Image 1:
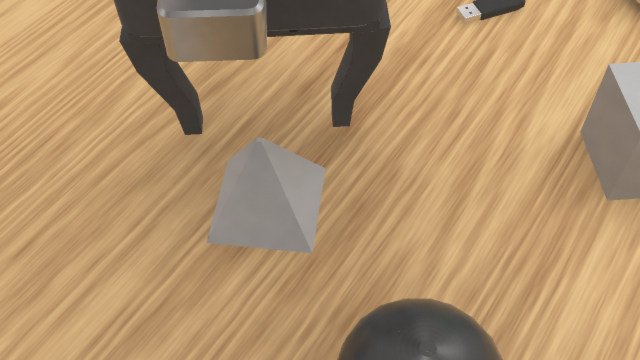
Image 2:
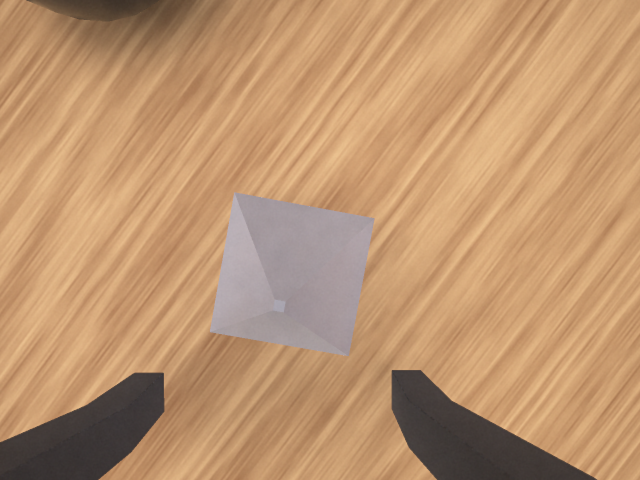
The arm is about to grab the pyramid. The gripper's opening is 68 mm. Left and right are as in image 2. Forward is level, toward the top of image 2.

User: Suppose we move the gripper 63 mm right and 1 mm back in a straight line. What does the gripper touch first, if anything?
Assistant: Nothing
